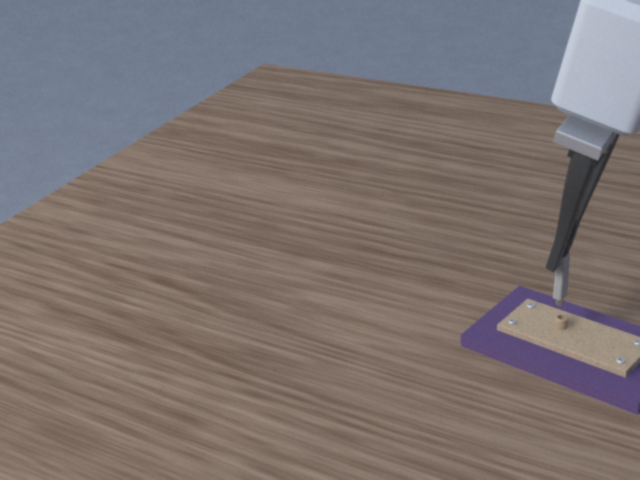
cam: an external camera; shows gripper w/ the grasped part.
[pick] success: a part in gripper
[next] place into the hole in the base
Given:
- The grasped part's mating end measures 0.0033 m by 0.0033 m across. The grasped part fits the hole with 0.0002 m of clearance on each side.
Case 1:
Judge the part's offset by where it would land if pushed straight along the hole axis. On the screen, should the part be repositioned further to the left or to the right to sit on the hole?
It should be repositioned further to the right.
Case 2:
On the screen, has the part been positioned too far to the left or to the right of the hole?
It has been positioned too far to the left.
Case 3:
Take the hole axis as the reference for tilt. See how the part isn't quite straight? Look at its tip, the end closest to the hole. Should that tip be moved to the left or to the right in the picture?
Right
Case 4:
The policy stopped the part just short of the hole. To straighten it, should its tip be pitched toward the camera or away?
Its tip should be pitched away from the camera.
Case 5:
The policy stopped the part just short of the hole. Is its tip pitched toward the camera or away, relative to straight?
Its tip is pitched toward the camera.
